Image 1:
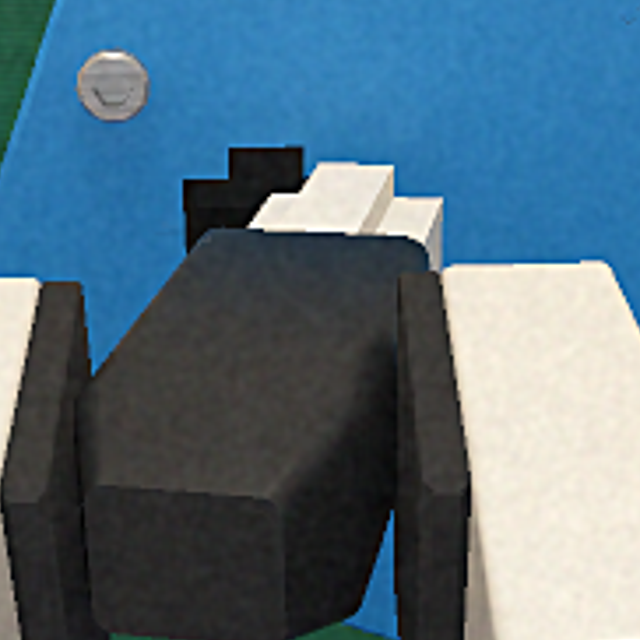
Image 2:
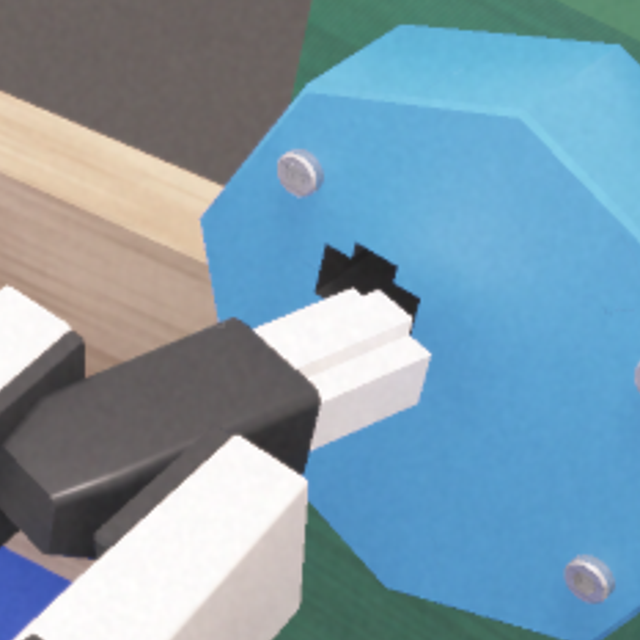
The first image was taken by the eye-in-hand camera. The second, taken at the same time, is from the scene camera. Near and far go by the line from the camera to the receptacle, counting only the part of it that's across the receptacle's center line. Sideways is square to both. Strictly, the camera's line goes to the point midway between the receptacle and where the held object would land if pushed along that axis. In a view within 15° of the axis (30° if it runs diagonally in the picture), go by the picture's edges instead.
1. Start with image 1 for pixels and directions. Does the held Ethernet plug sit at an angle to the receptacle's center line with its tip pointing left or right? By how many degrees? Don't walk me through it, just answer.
right, 12°
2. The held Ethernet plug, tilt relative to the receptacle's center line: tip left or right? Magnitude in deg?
right, 12°
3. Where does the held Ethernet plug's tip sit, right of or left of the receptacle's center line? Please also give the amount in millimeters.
right, 6.2 mm
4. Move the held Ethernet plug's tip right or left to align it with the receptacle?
left
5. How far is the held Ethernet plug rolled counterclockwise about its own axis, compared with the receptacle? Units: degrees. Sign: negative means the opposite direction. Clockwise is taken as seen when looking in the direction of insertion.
0
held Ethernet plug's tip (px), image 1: (357, 241)
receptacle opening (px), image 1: (267, 224)
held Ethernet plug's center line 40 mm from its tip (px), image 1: (212, 515)
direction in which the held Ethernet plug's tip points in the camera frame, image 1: [0.22, -0.41, 0.89]
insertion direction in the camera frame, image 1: [0.01, -0.41, 0.91]
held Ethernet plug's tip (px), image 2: (386, 344)
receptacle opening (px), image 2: (366, 295)
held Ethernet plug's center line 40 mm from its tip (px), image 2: (65, 482)
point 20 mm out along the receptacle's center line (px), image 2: (243, 382)
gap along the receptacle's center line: 4.9 mm
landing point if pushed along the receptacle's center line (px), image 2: (416, 323)
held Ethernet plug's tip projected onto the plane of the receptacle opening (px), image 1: (354, 218)
